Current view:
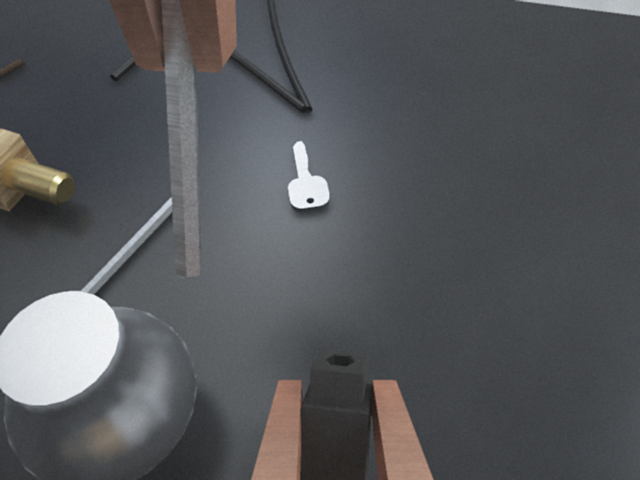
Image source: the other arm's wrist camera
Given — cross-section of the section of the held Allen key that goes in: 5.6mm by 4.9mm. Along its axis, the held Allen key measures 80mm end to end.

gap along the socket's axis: 17.5 mm
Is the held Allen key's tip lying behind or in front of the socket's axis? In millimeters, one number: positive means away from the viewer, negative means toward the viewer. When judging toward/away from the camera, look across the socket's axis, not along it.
3.4
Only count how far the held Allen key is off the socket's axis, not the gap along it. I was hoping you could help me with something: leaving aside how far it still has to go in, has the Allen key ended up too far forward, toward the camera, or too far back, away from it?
back
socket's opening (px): [340, 359]
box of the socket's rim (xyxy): [326, 353, 353, 365]
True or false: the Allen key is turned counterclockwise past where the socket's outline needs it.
False
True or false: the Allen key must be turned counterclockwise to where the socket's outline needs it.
True
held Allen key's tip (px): [188, 273]
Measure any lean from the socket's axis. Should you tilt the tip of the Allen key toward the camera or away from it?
toward
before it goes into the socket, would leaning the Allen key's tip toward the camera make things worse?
no
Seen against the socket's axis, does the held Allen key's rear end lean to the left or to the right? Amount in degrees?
0°
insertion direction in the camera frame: [-0.04, 0.97, 0.22]
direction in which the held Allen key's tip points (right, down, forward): [-0.06, 0.91, 0.40]
